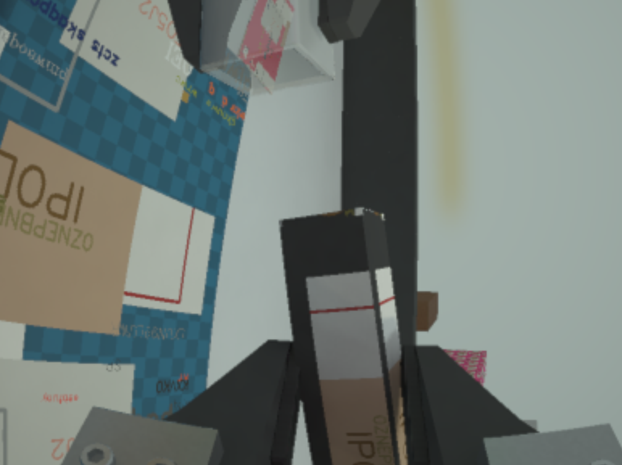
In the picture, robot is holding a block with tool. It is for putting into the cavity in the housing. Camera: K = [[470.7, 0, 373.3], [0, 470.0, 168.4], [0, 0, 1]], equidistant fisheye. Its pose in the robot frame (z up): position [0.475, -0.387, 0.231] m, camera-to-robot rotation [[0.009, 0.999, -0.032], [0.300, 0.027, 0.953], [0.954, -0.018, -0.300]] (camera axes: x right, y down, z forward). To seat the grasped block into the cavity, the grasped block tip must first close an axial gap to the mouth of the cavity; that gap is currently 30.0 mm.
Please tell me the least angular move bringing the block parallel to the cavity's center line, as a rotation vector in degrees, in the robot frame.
[0, 2, 2]
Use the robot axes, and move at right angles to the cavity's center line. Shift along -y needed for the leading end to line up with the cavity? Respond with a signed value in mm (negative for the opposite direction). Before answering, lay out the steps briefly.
Move right ≈ -10.4 mm, along [-0.07, 0.44, 0.90]
Move farther from the camera ≈ 4.6 mm, along [0.14, 0.89, -0.43]
y: -10.4 × 0.44 + 4.6 × 0.89 = -0.5 mm
Answer: +0.5
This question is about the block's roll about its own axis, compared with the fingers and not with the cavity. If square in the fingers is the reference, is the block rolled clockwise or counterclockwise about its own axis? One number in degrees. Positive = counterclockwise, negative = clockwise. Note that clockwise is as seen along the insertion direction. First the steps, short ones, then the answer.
Across its leading end, its midline runs from [296, 222] to [373, 210]
Square in the fingers, that would run from [293, 221] to [374, 211]
So it's rolled about 17° counterclockwise
Answer: +17
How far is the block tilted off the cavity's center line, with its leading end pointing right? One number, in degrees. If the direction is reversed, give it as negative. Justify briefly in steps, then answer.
Leading end at [333, 216]
30 mm back along its center line: [354, 378]
If it were straight, that would be at [349, 377]
The difference has a component of 4.1 px right
At about 5.47 px/mm, that's 4.1 / 5.47 = 0.7 mm
Its tail end leans asin(0.7 / 30) = 1° that way, so its leading end points left
Answer: -1
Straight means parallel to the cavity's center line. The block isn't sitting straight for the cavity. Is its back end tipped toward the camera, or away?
Toward
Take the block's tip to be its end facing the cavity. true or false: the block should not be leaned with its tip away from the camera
true
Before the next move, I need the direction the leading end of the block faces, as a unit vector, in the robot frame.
[-0.98, 0.12, -0.16]
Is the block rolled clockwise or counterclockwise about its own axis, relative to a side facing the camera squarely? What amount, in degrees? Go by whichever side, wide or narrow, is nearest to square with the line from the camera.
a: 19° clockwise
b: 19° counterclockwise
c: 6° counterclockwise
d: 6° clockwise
b
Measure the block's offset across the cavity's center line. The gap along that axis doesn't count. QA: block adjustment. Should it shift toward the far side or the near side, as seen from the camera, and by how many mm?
Far side, 4.6 mm
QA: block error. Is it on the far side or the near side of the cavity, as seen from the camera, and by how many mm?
Near side, 4.6 mm
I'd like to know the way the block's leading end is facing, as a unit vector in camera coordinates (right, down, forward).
[-0.12, -0.97, 0.20]
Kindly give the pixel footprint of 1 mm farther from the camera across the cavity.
1.8
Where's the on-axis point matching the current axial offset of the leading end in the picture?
[278, 222]
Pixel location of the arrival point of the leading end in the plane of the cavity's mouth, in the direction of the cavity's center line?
[322, 62]
